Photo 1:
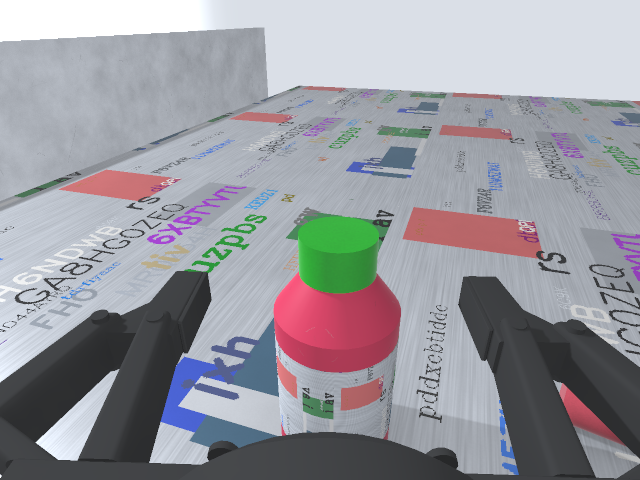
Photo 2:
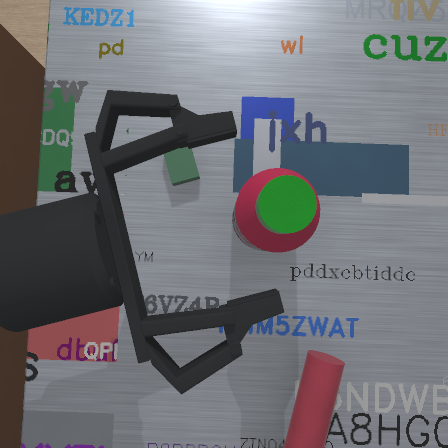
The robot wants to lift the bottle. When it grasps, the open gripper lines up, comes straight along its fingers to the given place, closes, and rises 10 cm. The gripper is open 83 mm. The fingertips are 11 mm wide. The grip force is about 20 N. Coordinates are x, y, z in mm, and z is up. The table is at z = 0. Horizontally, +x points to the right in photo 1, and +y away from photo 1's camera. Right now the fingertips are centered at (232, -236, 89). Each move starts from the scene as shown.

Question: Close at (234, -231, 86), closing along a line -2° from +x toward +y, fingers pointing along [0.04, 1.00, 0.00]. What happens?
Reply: It slips out of the fingers as they lift.

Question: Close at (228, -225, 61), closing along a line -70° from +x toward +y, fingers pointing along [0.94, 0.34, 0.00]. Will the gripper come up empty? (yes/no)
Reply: no

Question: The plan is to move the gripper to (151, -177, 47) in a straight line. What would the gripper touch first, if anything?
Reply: The bottle

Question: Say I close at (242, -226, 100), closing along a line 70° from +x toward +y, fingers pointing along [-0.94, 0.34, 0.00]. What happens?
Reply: It slips out as the fingers close.

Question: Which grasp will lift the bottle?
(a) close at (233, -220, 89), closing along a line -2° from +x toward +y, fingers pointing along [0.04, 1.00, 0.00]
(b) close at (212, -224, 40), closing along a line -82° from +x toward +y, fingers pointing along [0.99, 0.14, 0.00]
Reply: (a)
